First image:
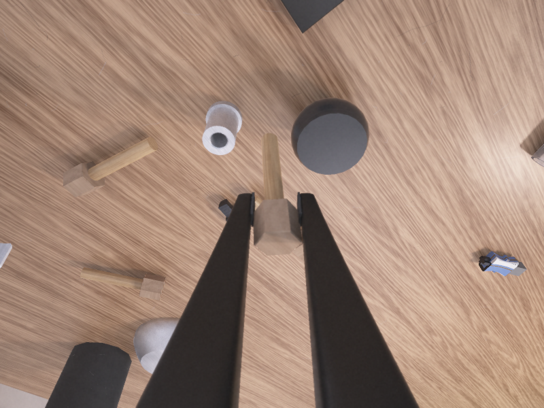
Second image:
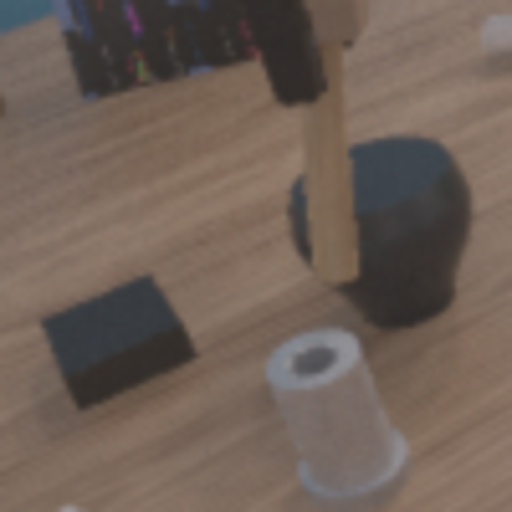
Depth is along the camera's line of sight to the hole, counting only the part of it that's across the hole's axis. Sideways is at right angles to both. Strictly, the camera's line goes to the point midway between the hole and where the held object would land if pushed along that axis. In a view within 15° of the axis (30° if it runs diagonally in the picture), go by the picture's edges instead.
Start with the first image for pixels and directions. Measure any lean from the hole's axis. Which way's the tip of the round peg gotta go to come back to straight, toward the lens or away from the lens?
Away
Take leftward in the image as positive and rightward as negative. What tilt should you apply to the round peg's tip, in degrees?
-6°
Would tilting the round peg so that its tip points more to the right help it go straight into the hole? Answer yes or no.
yes
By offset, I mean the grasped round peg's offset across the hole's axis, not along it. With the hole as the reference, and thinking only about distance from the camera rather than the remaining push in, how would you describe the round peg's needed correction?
Further from the camera
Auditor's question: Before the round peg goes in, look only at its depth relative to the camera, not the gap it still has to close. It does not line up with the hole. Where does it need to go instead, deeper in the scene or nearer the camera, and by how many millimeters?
Deeper in the scene, 6.8 mm
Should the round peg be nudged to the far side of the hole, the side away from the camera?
Yes
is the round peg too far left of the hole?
no
